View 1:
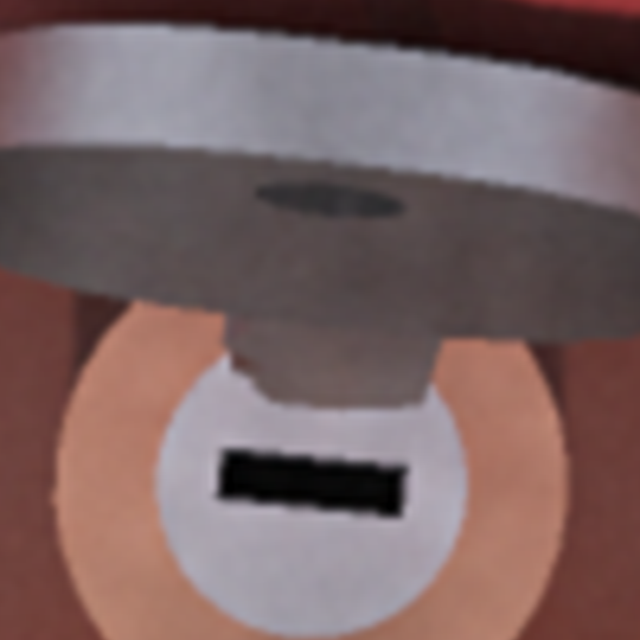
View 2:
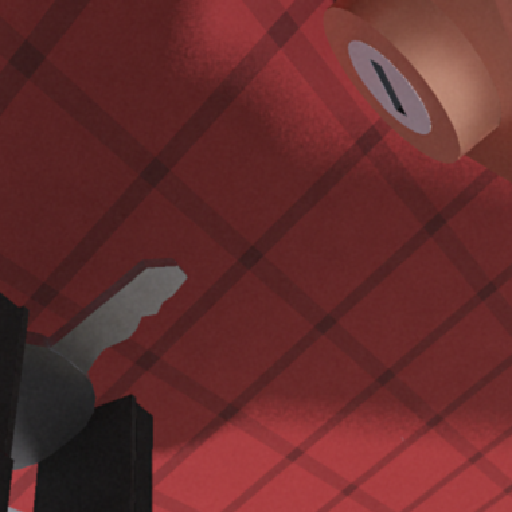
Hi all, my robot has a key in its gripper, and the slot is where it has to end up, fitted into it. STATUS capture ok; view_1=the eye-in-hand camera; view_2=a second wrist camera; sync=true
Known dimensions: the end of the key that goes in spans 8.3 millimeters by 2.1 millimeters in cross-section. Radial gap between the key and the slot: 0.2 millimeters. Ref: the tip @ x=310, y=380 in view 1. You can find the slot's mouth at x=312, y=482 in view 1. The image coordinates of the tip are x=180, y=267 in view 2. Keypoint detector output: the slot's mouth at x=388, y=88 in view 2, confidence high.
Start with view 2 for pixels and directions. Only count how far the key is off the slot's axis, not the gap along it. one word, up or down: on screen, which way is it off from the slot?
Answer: up
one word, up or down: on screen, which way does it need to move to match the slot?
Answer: down
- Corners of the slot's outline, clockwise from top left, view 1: x=221, y=446, x=408, y=465, x=403, y=519, x=215, y=500
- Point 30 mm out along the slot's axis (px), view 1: x=299, y=402
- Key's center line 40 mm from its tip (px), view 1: x=338, y=123
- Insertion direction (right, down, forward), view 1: [-0.06, 0.17, 0.98]
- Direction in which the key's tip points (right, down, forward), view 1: [-0.09, 0.21, 0.97]
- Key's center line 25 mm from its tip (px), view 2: x=40, y=380
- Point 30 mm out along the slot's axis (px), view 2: x=196, y=259
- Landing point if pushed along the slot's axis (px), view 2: x=384, y=84
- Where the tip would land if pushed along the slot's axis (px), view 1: x=321, y=471
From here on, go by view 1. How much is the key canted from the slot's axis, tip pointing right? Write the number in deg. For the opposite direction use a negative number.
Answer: -2.0
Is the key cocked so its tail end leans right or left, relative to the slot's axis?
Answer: Right
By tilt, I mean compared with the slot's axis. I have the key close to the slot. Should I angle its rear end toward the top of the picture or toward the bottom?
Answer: Bottom
